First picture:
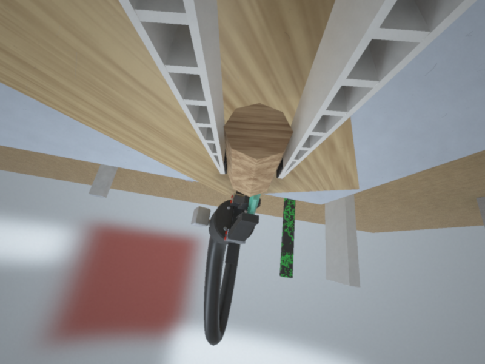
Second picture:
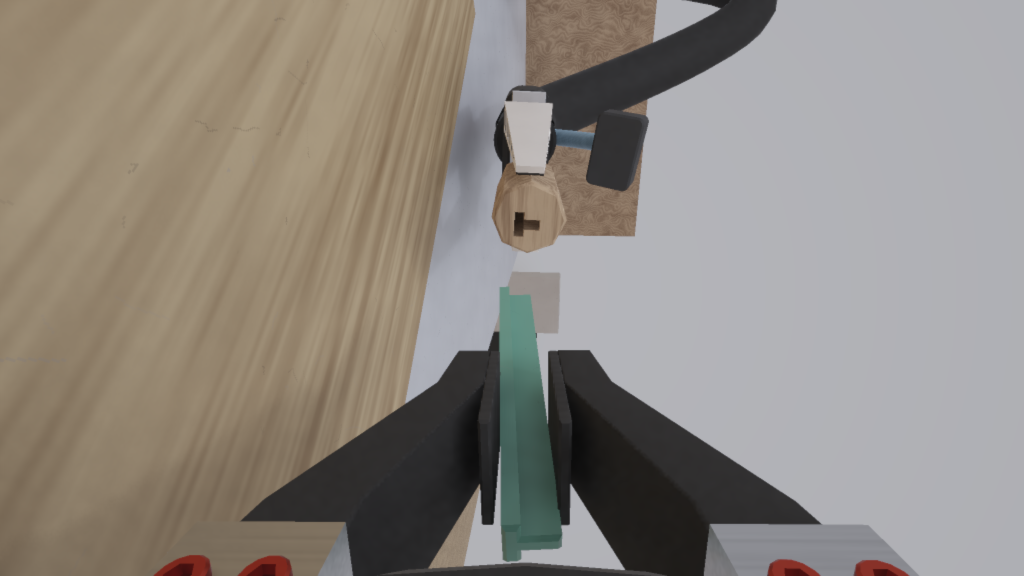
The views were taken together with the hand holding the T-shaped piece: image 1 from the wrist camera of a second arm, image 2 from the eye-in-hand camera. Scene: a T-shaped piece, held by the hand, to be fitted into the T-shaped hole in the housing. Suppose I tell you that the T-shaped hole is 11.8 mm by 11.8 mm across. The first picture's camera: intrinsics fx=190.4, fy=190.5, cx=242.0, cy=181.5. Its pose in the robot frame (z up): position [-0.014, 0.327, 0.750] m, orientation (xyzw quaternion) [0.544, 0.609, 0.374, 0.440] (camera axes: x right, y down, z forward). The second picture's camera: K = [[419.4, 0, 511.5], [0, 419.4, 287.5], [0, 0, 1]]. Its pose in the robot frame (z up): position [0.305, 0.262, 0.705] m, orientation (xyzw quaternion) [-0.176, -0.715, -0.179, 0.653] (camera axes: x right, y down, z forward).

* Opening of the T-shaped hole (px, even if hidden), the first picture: (254, 174)
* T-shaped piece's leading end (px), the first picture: (255, 194)
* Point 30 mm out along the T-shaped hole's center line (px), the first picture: (251, 188)
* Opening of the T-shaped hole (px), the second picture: (526, 225)
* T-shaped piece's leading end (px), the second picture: (515, 298)
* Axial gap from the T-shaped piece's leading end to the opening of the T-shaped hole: 57.1 mm
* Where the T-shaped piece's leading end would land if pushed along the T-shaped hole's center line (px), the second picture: (516, 237)
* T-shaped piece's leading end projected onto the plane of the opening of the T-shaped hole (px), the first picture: (262, 170)
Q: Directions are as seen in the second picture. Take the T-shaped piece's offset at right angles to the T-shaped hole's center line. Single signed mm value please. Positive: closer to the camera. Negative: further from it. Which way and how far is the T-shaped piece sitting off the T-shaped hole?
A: -6.0
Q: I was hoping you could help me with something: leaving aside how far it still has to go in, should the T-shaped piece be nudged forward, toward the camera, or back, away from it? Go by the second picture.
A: forward
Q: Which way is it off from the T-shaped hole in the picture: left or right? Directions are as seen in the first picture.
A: Right
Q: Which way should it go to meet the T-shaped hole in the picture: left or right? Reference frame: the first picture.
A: Left
